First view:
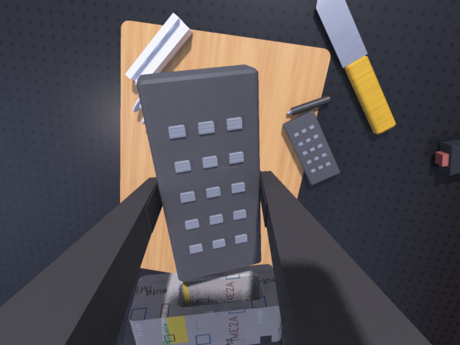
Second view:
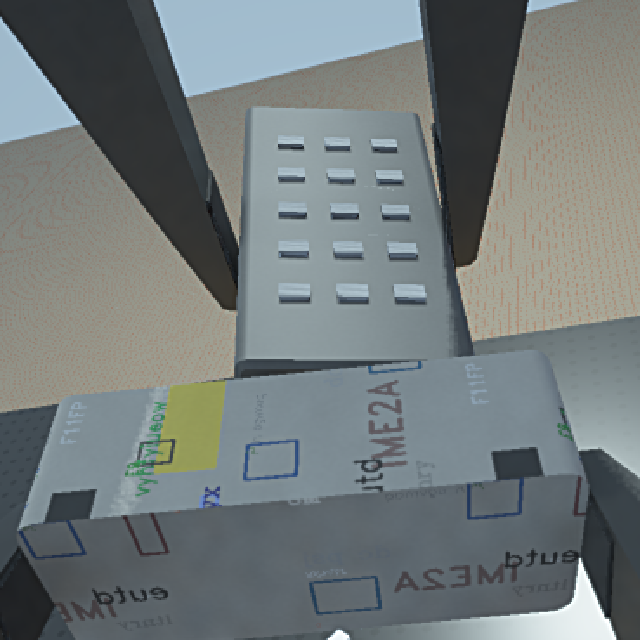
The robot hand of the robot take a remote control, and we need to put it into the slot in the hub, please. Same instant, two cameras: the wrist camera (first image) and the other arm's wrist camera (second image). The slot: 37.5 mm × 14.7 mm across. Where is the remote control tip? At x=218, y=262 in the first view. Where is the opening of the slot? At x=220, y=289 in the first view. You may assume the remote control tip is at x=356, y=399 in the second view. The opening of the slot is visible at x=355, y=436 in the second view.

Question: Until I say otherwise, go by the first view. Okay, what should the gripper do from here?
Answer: Swing the remote control's rear end 3.8° away from the viewer, pivoting on its leading end. Roll it 9.0° clockwise, as seen from its rear end. Shift the remote control 4 mm toward the viewer. Then guide it straight in.
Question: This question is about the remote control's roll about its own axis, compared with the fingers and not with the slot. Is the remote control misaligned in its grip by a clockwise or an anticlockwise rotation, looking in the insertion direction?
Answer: Anticlockwise
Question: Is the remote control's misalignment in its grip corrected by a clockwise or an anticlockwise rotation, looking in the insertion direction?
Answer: Clockwise
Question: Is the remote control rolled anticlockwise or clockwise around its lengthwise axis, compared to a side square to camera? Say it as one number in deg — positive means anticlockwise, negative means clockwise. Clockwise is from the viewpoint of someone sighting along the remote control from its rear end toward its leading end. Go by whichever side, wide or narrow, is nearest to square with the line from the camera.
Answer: 7.1
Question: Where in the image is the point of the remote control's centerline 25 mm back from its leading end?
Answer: x=213, y=217
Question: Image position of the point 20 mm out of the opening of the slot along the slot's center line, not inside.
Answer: x=217, y=254
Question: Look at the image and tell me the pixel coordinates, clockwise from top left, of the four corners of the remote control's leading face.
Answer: x=178, y=261, x=251, y=245, x=259, y=262, x=181, y=281
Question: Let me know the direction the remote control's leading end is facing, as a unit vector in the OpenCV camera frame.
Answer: [0.06, 0.87, 0.48]
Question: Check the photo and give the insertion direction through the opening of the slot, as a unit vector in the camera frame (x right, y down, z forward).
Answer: [0.04, 0.91, 0.42]
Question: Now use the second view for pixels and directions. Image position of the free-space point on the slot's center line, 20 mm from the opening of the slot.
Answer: x=351, y=350
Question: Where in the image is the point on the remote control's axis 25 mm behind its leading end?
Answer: x=347, y=299
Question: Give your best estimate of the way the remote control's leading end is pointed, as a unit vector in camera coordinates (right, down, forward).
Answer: [0.07, 0.76, -0.65]
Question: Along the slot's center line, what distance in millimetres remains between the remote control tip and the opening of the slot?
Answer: 13 mm
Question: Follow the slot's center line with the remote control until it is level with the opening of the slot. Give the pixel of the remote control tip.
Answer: x=359, y=455
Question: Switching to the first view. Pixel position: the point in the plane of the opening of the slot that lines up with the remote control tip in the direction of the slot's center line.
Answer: x=220, y=283
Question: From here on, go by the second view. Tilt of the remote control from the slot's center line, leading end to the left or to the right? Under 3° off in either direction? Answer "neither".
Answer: neither
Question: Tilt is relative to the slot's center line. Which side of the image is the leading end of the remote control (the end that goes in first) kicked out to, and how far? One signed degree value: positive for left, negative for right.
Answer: -1.7°
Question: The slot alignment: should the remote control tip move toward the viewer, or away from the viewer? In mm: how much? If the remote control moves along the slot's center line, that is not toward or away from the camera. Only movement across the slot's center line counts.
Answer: 4 mm toward
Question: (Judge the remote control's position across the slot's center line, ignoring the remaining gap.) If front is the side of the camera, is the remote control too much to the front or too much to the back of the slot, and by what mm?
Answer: Too much to the back, 4 mm.
